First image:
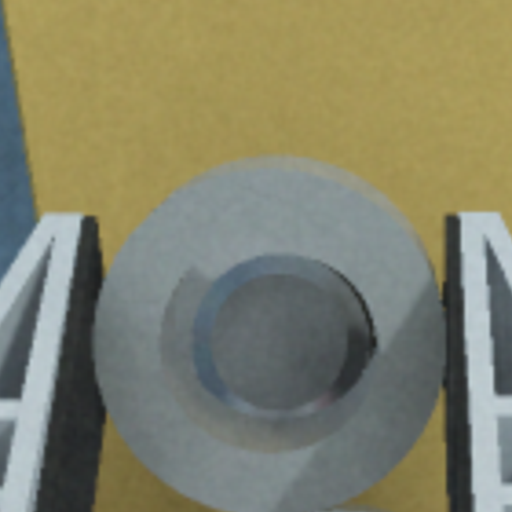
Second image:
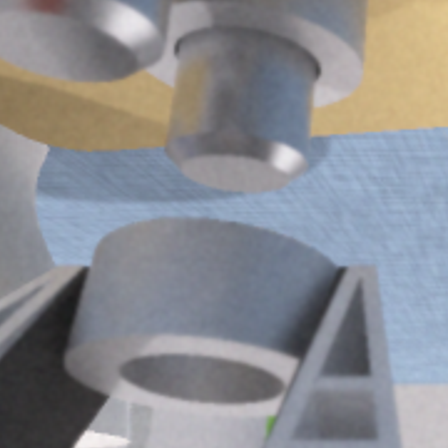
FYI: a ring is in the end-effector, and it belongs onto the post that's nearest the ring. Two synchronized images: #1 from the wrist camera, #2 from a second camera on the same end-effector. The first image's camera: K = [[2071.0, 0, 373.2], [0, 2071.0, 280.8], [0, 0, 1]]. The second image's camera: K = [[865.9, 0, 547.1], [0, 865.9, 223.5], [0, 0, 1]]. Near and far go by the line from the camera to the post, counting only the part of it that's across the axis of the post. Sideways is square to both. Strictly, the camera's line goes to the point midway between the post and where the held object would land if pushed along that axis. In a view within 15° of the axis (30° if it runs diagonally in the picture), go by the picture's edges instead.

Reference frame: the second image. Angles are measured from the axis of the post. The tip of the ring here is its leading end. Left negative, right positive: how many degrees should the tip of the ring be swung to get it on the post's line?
-4°
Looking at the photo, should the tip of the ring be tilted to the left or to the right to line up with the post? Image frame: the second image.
To the left.
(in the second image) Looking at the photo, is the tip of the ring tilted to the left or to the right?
To the right.
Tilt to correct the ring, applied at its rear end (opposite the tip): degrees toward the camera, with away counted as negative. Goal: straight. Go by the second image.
-10°
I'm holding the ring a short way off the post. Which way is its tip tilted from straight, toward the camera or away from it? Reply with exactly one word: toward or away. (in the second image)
away
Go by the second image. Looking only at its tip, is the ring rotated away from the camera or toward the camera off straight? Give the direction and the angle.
Away from the camera, 10°
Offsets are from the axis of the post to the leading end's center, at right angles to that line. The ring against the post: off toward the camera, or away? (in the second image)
away
